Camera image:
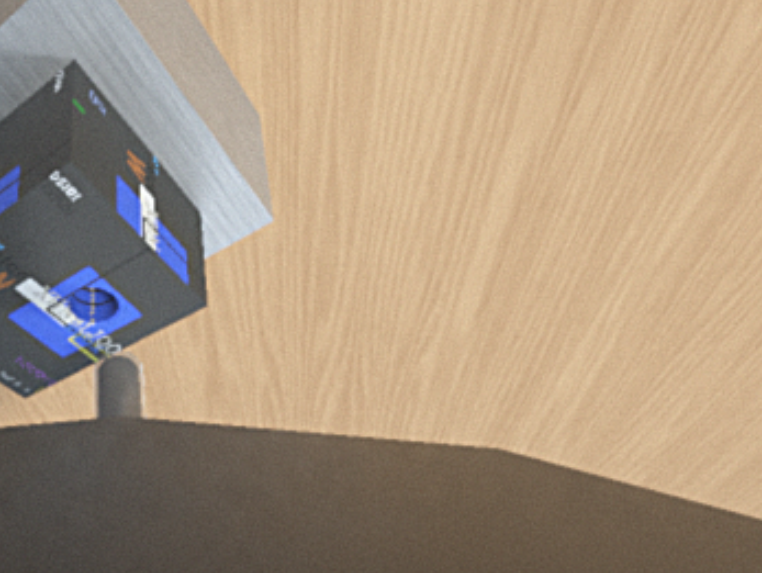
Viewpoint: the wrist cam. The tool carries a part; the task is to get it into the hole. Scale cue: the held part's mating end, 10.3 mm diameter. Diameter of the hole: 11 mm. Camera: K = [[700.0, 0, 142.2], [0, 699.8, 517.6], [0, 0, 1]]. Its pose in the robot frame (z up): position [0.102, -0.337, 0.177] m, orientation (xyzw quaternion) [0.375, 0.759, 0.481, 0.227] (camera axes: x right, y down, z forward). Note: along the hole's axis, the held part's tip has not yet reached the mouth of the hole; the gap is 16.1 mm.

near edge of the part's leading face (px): (118, 350)
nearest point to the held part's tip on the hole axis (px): (92, 366)
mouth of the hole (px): (93, 307)
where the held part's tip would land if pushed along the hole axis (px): (118, 307)
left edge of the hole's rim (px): (68, 307)

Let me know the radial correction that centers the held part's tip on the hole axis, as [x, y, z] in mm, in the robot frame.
[3.4, -4.2, 0.0]
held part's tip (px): (118, 366)

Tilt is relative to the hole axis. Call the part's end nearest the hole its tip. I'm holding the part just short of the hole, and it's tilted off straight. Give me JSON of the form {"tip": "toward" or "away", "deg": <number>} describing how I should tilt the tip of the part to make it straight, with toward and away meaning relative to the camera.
{"tip": "toward", "deg": 6}

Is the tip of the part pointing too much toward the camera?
No

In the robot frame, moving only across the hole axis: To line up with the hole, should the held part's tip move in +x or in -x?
+x
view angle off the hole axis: 48°
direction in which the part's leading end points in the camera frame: [-0.04, -0.85, 0.52]
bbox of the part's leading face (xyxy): [96, 350, 140, 381]
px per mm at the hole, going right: 4.6

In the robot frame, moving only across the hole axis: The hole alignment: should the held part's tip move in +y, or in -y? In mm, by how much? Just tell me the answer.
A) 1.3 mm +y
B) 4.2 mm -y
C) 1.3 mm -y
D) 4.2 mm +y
B

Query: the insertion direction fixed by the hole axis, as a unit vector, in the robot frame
[0.00, 0.00, -1.00]
